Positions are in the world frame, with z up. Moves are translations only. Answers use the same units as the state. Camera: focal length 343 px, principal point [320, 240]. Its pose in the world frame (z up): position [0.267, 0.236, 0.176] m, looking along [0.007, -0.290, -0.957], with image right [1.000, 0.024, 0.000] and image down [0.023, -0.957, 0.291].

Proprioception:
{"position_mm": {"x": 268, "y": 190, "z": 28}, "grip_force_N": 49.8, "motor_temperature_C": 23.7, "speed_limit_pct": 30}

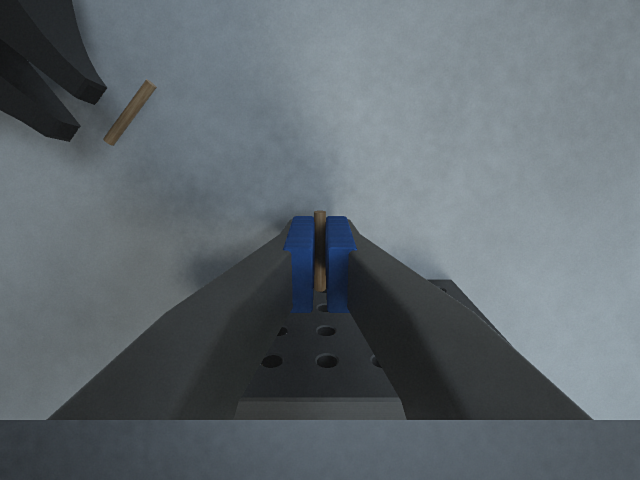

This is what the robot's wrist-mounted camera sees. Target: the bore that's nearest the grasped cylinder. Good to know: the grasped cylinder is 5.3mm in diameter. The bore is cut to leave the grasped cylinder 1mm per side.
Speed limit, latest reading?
30%
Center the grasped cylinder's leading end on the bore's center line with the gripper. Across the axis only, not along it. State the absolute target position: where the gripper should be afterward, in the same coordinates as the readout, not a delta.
{"x": 271, "y": 190, "z": 29}
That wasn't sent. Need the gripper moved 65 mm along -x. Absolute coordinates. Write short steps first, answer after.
Now at {"x": 268, "y": 190, "z": 28}
Move by {"x": -65, "y": 0, "z": 0}
x: 268 - 65 = 203
y: 190 + 0 = 190
z: 28 + 0 = 28
Final answer: {"x": 203, "y": 190, "z": 28}
